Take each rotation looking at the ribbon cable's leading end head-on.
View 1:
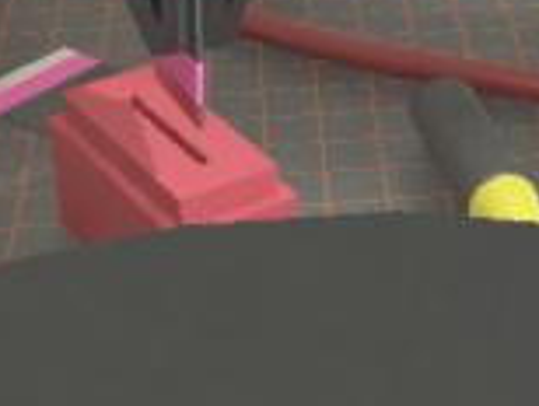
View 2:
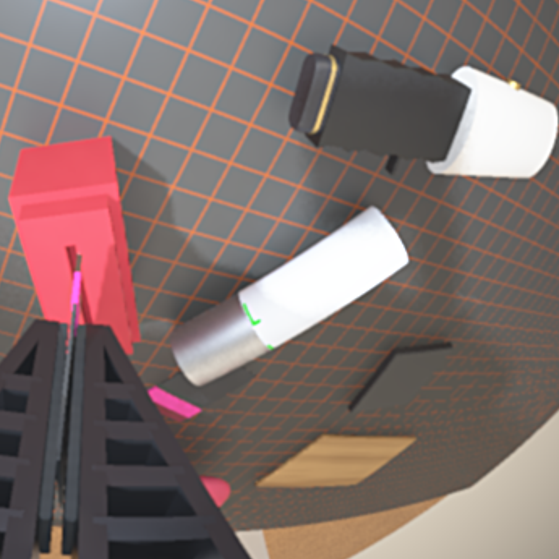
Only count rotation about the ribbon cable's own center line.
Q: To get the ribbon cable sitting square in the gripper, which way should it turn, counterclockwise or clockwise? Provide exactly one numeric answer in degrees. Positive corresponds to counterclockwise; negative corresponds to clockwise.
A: +2
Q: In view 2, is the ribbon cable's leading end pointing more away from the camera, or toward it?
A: Away
